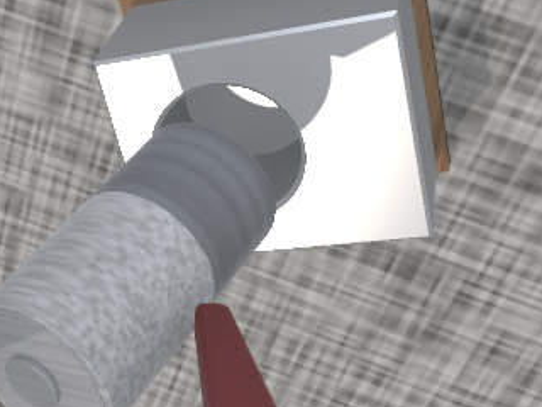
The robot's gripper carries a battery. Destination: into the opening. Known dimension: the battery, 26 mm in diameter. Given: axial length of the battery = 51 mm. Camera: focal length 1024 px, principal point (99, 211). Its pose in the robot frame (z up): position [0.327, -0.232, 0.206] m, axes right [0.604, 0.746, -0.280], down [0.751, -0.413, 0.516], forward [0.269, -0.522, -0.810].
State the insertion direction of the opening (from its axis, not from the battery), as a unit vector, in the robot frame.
[0.00, 0.00, -1.00]

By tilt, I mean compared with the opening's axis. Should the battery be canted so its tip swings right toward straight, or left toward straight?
Left

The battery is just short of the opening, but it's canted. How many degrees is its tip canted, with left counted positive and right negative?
-14.8°

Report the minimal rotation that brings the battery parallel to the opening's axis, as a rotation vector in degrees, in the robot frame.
[-19, 5, 0]

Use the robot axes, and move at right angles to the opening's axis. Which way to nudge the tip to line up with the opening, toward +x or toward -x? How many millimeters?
+x, 4 mm

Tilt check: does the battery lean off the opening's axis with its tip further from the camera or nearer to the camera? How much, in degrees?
nearer, 12.7°

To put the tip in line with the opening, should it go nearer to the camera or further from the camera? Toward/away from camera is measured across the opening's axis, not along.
further
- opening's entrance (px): (227, 155)
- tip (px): (207, 186)
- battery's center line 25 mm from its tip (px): (130, 274)
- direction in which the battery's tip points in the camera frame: [0.55, -0.56, 0.62]
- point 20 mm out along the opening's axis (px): (206, 209)
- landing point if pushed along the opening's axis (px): (229, 132)
